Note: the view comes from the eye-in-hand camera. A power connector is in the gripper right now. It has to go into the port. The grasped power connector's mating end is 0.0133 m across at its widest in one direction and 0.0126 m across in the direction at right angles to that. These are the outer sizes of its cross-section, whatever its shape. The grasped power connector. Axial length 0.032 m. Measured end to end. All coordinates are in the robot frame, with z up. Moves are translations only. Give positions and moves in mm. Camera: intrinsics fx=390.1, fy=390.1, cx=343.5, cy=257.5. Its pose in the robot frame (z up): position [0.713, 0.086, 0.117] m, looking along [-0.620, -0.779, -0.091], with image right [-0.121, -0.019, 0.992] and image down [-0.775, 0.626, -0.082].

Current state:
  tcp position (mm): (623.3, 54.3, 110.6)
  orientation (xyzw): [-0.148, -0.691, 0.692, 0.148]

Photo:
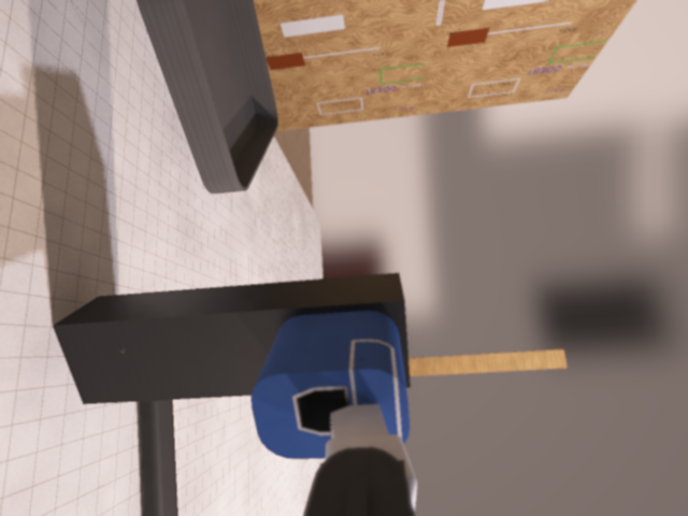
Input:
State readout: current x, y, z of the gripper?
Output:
(623.3, 54.3, 110.6)
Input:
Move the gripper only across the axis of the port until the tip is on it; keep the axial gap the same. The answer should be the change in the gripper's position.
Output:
(3.6, -1.3, -8.1)
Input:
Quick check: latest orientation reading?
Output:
[-0.148, -0.691, 0.692, 0.148]
